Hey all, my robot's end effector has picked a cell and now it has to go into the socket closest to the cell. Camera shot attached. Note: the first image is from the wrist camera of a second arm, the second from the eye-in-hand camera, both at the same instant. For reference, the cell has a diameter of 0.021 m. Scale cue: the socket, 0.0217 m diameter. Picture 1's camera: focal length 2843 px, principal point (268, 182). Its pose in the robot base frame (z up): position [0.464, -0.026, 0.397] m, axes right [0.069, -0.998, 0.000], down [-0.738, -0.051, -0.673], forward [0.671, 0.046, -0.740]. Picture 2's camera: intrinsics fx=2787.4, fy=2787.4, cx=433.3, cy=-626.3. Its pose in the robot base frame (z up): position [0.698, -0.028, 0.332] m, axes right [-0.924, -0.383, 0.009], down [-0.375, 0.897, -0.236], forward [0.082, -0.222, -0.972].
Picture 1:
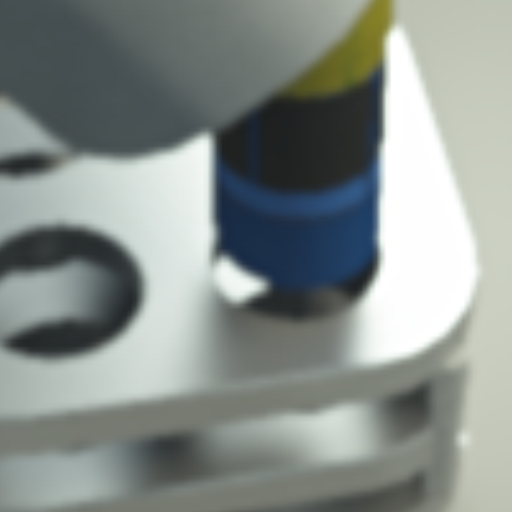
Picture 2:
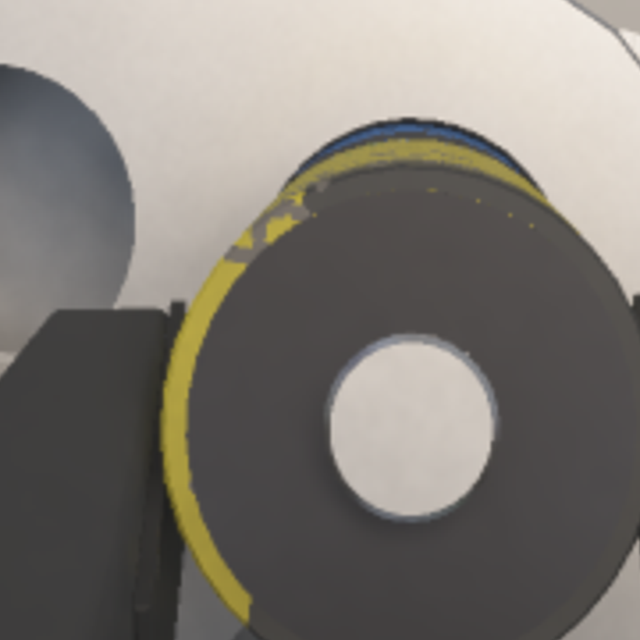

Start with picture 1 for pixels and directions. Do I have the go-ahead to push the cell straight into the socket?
Yes. It's lined up and straight, so push it straight in.
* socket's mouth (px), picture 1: (297, 253)
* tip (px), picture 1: (297, 225)
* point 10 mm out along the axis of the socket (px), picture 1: (298, 198)
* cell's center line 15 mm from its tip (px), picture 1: (298, 141)
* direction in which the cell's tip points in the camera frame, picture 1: [0.00, 0.67, 0.74]
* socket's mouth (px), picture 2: (411, 282)
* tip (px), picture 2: (409, 288)
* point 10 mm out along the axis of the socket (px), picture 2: (411, 294)
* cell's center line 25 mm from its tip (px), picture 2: (409, 323)
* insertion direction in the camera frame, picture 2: [-0.01, 0.24, 0.97]
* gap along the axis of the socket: 5.0 mm
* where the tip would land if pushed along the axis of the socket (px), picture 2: (409, 282)
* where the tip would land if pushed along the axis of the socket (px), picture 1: (297, 252)
